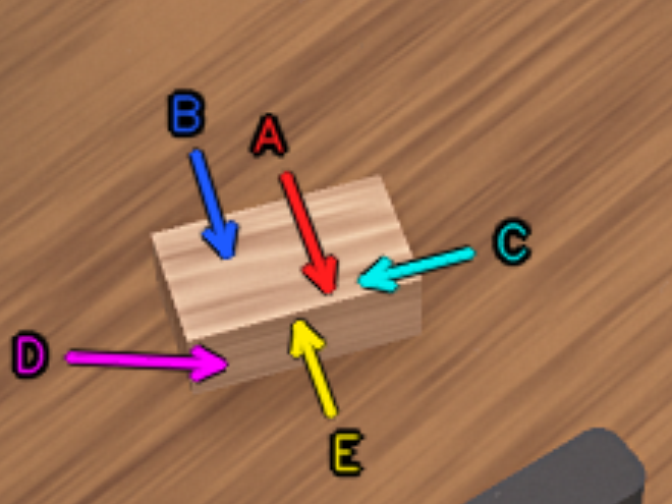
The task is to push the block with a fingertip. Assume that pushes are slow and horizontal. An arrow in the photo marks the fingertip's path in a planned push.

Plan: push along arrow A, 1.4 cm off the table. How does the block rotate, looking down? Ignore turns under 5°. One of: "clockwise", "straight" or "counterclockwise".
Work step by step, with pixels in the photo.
The push goes from (286, 176) to (328, 287).
In the photo, it goes mostly down.
The center of mass is at (287, 284).
The push's line passes right of the center of mass.
Pushing down, right of the center of mass, turns it clockwise.
Answer: clockwise
